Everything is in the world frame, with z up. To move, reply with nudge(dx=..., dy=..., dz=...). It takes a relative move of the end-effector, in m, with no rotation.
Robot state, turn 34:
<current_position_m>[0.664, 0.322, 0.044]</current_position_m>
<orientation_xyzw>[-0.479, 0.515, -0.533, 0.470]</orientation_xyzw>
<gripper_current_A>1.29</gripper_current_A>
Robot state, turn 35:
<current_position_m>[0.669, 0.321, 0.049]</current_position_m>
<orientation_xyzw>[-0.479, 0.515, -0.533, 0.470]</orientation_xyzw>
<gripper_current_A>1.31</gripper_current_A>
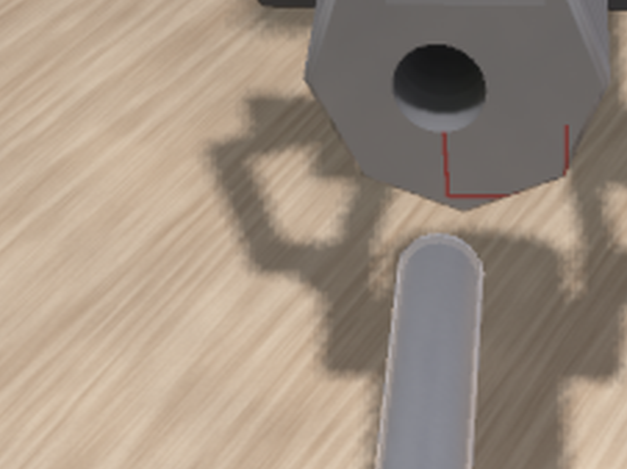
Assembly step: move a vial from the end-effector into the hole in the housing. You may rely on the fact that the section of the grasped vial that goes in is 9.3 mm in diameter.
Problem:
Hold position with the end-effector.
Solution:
nudge(dx=0.000, dy=0.000, dz=0.000)
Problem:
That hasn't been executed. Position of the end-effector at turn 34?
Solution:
[0.664, 0.322, 0.044]
